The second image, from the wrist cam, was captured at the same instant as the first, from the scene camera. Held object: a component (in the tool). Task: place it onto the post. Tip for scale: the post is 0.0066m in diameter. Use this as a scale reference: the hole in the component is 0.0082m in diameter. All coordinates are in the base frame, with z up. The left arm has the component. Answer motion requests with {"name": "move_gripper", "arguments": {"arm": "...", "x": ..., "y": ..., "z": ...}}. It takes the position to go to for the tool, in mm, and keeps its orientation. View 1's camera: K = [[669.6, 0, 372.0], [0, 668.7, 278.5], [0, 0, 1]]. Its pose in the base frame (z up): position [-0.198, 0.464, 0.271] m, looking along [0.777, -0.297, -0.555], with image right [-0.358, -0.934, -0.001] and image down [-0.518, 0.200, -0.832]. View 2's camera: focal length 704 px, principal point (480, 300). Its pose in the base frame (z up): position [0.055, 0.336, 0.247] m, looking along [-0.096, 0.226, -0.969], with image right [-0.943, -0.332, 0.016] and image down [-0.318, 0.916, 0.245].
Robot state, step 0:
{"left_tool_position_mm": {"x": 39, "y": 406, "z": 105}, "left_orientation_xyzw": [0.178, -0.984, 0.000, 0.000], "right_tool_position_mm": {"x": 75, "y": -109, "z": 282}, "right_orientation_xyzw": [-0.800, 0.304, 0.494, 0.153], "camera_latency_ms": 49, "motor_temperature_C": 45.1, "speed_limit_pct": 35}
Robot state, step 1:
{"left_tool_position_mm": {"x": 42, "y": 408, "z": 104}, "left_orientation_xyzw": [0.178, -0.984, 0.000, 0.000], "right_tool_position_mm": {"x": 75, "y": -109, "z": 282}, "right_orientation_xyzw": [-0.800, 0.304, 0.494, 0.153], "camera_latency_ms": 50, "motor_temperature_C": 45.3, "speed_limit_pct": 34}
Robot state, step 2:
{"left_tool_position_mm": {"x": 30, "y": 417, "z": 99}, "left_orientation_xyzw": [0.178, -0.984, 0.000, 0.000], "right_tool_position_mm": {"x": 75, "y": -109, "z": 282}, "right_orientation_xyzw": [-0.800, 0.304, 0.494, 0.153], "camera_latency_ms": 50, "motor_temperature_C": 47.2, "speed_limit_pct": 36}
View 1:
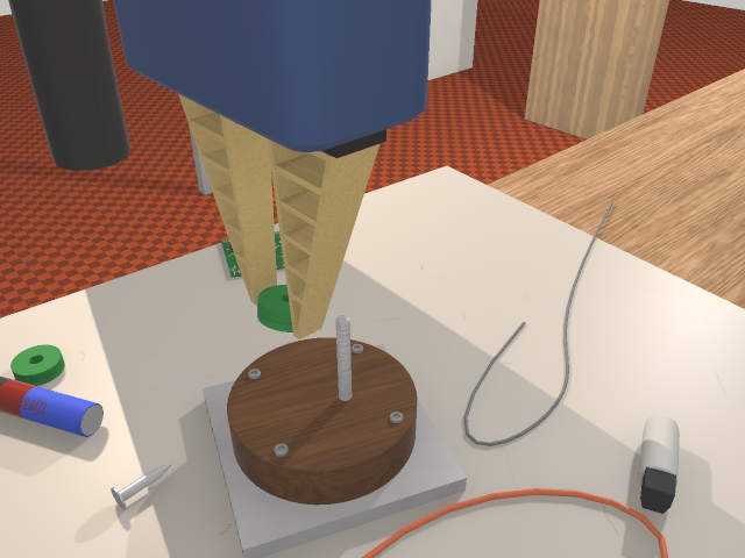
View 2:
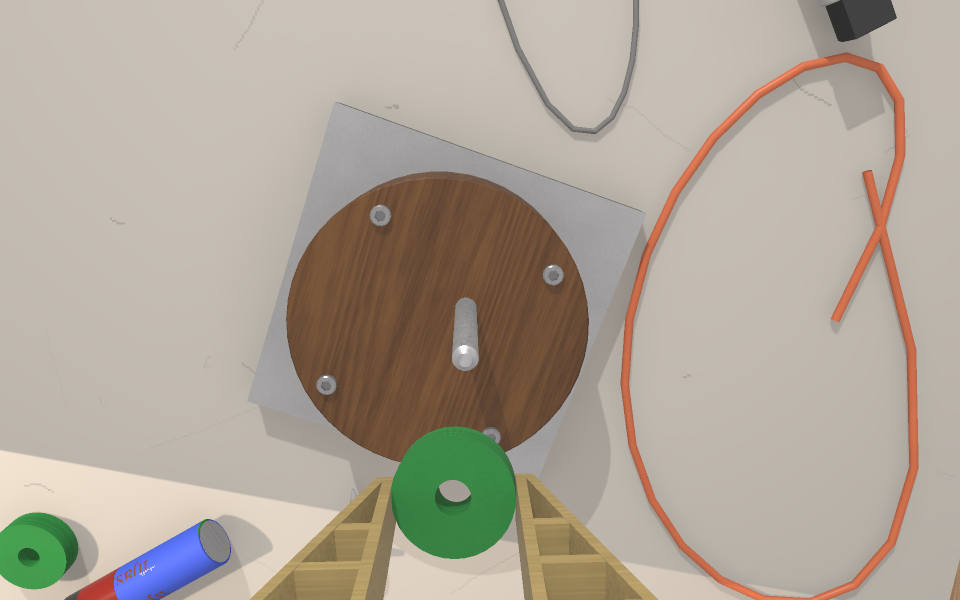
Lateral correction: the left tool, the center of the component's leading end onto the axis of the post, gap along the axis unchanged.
{"name": "move_gripper", "arguments": {"arm": "left", "x": 37, "y": 391, "z": 99}}

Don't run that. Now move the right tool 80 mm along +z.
{"name": "move_gripper", "arguments": {"arm": "right", "x": 75, "y": -109, "z": 362}}

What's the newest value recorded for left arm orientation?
[0.178, -0.984, 0.000, 0.000]

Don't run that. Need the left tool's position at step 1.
{"x": 42, "y": 408, "z": 104}
